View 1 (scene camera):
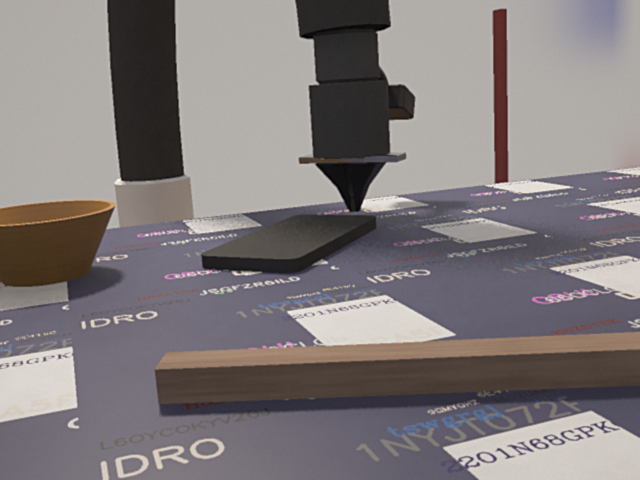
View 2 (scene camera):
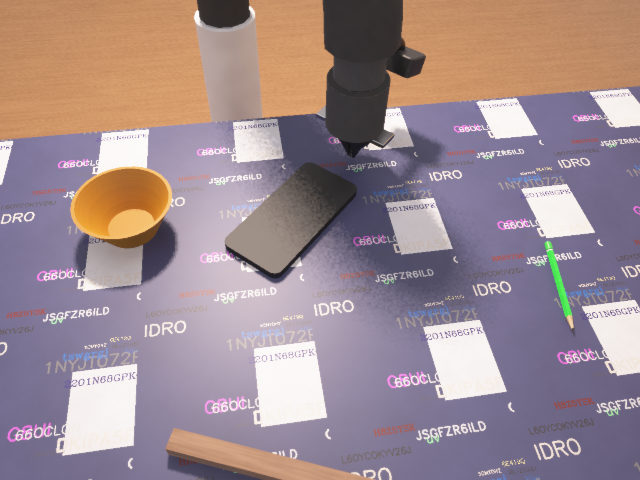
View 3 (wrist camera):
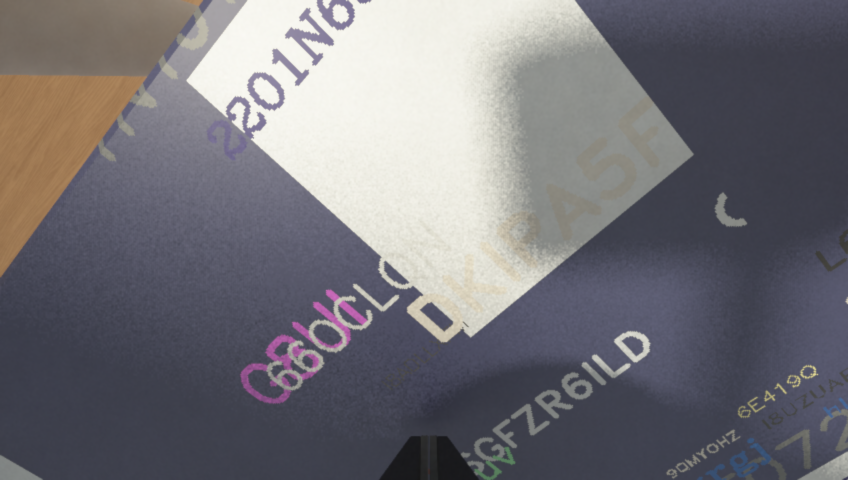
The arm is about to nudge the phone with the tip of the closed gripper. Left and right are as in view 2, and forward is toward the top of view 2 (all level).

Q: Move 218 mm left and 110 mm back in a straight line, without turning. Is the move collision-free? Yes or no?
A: No
